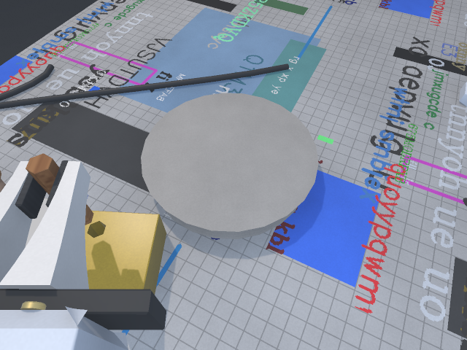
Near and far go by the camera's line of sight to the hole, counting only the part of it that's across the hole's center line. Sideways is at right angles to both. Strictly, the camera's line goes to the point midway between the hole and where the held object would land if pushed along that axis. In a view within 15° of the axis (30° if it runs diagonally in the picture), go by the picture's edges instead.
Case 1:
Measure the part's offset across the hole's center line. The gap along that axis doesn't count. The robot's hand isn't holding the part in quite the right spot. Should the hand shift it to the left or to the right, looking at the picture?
It should shift it to the right.

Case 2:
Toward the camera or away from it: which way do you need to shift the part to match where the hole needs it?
Away

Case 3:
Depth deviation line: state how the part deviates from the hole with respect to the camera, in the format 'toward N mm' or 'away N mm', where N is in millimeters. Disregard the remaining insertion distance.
toward 1.3 mm
